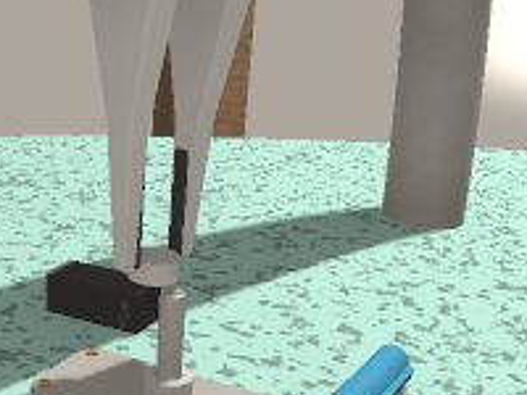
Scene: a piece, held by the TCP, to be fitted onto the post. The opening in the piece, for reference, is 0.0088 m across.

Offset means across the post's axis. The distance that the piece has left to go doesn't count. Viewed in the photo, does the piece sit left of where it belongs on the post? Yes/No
Yes

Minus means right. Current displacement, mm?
6.5 mm

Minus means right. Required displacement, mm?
-6.5 mm

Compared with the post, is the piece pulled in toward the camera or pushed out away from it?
Pushed out

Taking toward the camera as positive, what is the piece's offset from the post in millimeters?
-5.3 mm
